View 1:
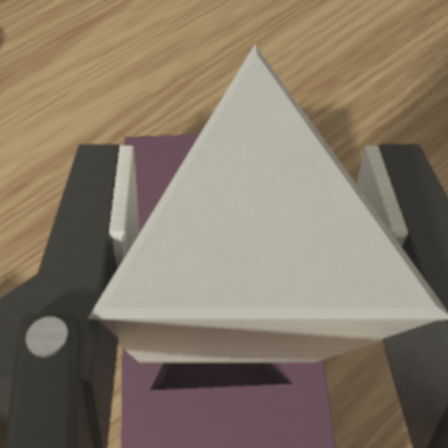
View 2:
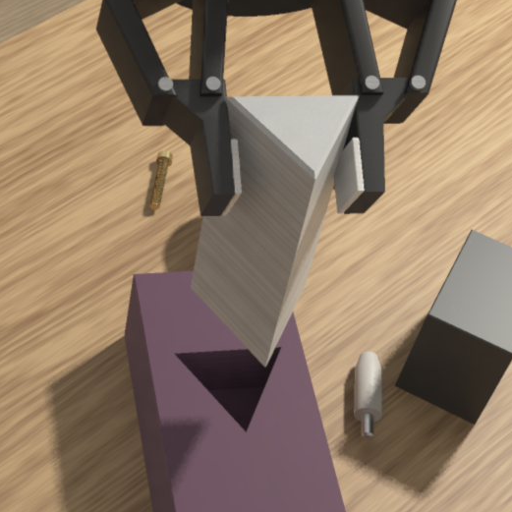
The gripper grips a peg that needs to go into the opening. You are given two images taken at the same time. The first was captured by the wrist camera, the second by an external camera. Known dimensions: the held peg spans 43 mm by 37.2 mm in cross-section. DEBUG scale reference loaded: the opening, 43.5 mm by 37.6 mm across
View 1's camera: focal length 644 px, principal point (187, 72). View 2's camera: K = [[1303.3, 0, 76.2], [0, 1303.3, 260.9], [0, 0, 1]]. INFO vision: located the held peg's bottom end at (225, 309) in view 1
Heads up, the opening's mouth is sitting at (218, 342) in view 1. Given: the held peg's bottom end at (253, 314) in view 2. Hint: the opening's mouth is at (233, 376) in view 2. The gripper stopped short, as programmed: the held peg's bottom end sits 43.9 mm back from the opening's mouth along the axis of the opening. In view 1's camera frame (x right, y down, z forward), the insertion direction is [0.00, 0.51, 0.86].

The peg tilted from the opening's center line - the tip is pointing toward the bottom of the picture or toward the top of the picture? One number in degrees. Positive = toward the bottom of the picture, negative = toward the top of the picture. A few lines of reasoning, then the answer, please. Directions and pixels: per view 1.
Tip at (225, 309)
50 mm back along its center line: (239, 274)
If it were straight, that would be at (238, 258)
The difference has a component of 16.1 px toward the bottom of the picture
At about 5.42 px/mm, that's 16.1 / 5.42 = 3.0 mm
Its back end leans asin(3.0 / 50) = 3° that way, so its tip points toward the top of the picture
Answer: -3

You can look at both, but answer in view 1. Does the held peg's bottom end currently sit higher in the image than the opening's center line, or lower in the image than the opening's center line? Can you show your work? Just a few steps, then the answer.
Tip at (225, 309), opening at (218, 342)
Gap along the axis ≈ 43.9 mm
Pushed straight in, it lands at (218, 336)
Its miss has a component of 6.7 px toward the top of the picture
Scale that way ≈ 3.42 px/mm
Offset = 6.7 / 3.42 = 2.0 mm
Answer: Higher

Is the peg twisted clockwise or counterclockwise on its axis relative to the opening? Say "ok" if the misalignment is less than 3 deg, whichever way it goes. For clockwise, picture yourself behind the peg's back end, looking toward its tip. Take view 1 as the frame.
ok

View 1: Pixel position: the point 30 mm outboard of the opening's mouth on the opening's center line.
(223, 326)

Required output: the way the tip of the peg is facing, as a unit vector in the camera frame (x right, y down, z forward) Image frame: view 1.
[0.00, 0.46, 0.89]

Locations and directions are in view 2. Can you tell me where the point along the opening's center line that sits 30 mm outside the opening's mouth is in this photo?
(246, 332)

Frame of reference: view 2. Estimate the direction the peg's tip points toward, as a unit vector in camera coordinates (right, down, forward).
[-0.05, 0.66, 0.75]

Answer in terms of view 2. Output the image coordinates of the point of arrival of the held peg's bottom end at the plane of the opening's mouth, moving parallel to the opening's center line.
(234, 381)
